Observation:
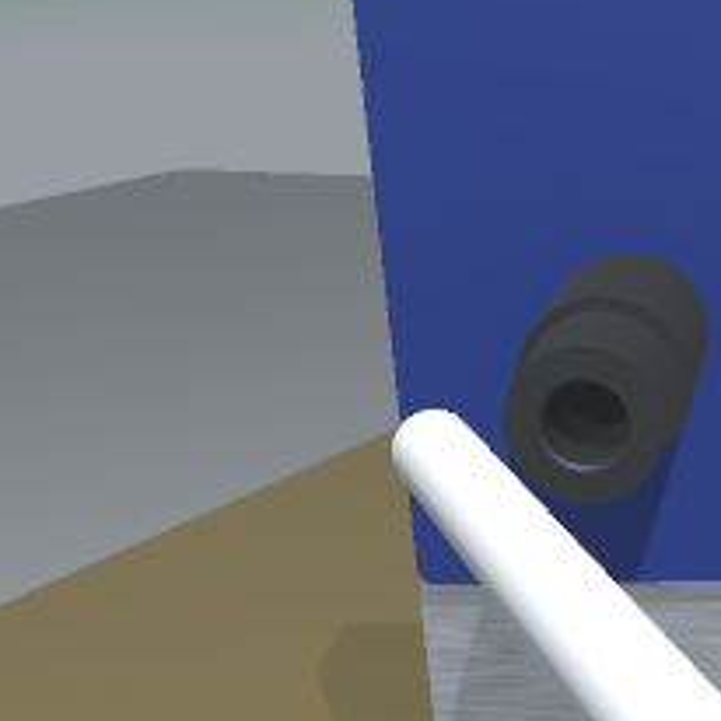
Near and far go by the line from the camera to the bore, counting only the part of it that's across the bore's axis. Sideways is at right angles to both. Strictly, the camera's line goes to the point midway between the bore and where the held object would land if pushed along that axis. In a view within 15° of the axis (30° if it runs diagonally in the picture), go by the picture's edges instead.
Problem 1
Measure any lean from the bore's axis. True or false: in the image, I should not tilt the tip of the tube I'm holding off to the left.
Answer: True
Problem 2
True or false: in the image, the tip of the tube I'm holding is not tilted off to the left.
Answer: False
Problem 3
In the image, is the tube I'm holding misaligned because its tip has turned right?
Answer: No
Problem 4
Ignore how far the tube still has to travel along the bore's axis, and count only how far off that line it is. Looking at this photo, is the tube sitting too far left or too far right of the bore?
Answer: It's sitting too far left.
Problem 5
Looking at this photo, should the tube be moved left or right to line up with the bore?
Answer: It should be moved right.
